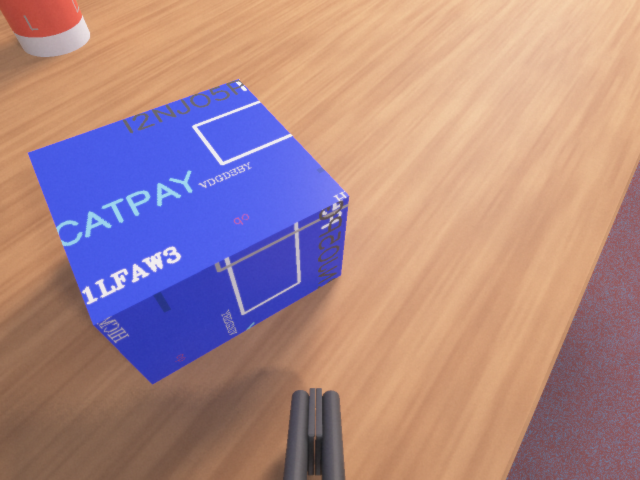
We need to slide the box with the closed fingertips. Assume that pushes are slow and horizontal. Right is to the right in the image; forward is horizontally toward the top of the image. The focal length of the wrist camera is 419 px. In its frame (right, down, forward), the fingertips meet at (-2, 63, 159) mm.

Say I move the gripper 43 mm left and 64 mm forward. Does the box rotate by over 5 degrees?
No
